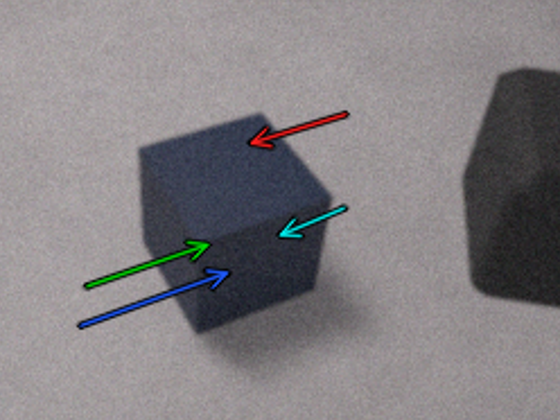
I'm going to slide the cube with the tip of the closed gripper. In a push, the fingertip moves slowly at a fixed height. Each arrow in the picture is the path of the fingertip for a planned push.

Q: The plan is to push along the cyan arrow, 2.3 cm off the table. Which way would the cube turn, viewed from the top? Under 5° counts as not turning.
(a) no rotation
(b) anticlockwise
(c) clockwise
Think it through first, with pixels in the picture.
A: The push goes from [344, 208] to [281, 234].
In the picture, it goes mostly left.
The center of mass is at [229, 221]. Projected to the push's height, it's at [228, 234].
The push's line passes below the center of mass.
Pushing left, below the center of mass, turns it clockwise.
Answer: c
